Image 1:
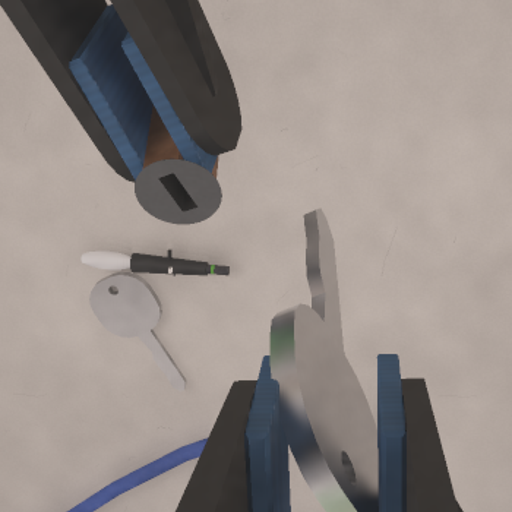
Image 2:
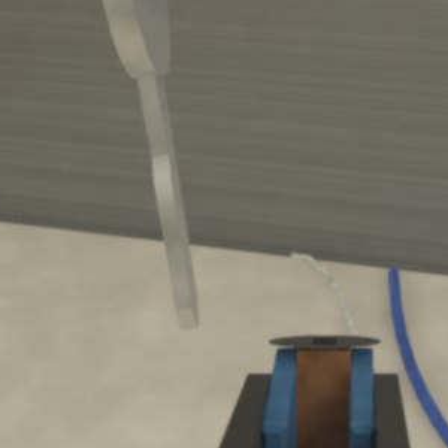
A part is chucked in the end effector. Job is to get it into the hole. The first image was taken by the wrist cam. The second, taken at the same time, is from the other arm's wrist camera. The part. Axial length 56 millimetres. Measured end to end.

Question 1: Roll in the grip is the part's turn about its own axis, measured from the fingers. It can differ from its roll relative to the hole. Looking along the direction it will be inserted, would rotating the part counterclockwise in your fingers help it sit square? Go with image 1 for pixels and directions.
No

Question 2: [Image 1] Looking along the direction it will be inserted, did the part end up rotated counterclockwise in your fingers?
Yes

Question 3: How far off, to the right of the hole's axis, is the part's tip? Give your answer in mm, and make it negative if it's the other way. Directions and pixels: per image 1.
20.4

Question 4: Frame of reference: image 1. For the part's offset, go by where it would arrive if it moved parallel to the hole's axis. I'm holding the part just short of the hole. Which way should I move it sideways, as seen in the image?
Left.

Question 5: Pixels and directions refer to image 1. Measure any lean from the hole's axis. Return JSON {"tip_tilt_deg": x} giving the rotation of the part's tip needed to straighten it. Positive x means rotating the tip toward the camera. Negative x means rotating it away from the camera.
{"tip_tilt_deg": 9.8}

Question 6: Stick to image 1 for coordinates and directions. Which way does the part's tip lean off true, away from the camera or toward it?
Away

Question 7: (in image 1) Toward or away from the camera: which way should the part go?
Toward the camera

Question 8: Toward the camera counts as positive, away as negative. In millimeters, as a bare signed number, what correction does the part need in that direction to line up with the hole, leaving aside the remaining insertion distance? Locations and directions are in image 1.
1.8

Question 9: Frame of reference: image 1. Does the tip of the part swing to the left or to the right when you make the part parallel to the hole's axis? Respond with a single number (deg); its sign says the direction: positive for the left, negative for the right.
-1.8

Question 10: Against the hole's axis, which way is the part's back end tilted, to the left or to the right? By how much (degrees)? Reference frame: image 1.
1.8° right
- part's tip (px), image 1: [317, 215]
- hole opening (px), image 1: [178, 192]
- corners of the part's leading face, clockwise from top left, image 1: [308, 212], [320, 207], [326, 217], [314, 222]
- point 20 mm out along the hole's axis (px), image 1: [165, 295]
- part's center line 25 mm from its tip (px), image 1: [325, 323]
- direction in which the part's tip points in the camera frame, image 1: [-0.07, -0.68, 0.73]
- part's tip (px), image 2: [190, 327]
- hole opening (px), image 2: [324, 341]
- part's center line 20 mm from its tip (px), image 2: [163, 162]
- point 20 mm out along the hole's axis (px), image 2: [324, 159]
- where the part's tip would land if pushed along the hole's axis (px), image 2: [190, 330]
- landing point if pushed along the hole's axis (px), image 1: [317, 213]

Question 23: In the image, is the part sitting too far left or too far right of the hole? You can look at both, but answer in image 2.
Left

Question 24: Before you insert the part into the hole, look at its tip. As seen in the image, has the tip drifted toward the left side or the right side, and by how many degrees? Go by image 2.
The right side, 7.1 degrees

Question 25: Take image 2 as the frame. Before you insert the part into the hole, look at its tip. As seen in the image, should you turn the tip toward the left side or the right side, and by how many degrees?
The left side, 7.1 degrees
